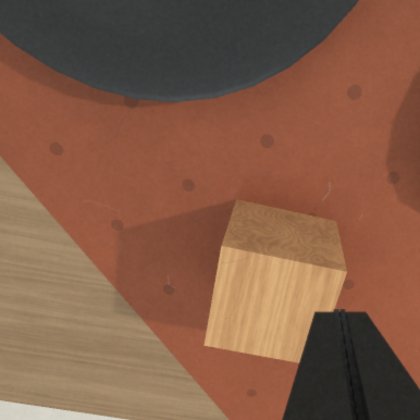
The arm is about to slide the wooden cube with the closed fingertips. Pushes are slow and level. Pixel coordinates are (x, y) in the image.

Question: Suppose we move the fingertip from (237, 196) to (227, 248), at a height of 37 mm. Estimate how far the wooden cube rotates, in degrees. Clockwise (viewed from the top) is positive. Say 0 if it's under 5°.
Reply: -22
